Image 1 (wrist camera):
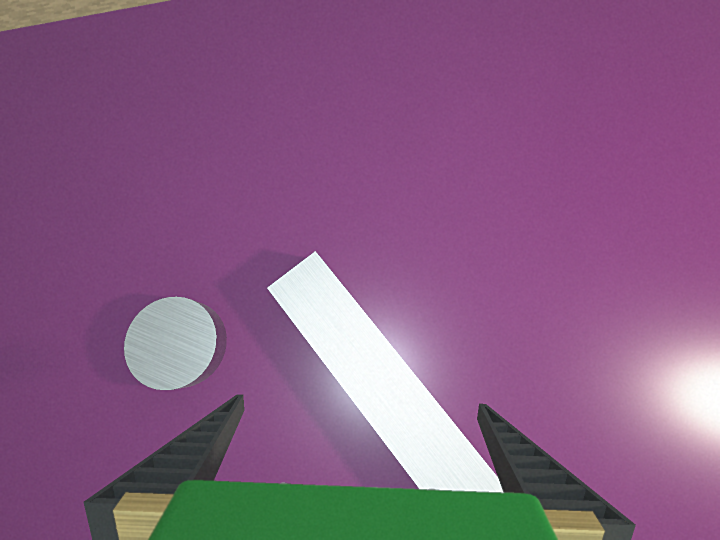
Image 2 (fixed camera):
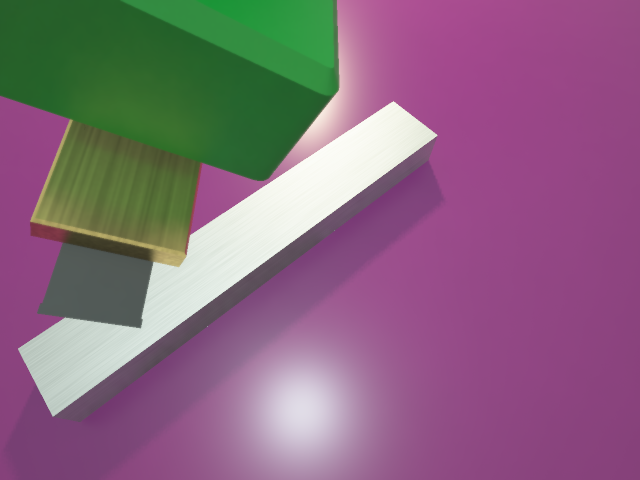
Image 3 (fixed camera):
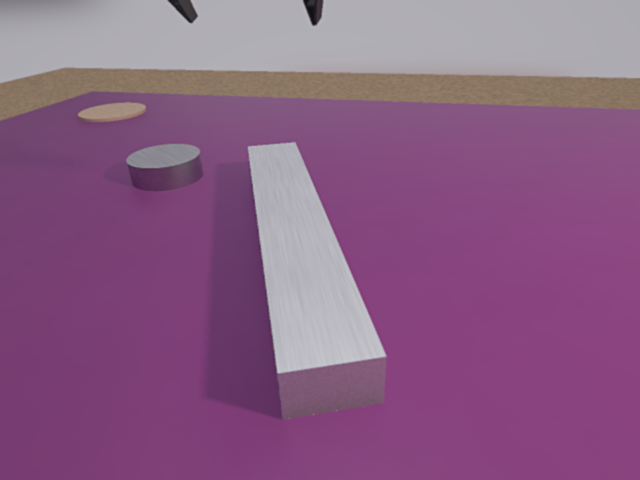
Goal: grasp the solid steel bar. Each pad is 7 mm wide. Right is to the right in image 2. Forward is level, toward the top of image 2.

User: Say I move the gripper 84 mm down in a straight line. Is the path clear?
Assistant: Yes
